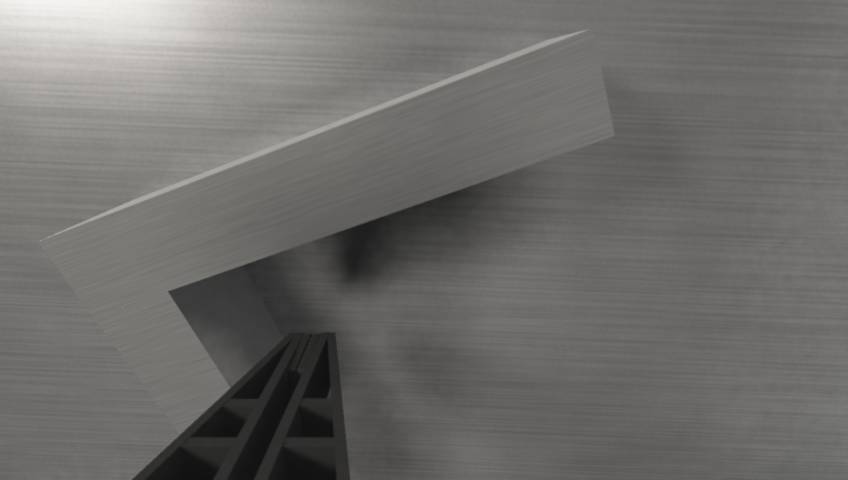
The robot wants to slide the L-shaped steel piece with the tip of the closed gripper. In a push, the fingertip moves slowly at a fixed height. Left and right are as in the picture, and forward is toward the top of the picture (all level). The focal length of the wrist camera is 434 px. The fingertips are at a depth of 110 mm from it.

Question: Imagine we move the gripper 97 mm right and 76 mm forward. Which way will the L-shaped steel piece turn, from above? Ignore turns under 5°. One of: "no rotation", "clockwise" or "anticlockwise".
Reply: no rotation

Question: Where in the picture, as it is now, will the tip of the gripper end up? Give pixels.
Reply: [792, 21]
